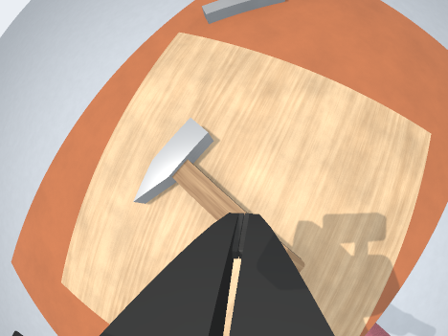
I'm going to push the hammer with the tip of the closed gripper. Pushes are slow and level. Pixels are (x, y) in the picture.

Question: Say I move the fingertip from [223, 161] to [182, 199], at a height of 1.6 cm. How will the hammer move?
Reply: It slides, and turns clockwise by about 50° (seen from above).
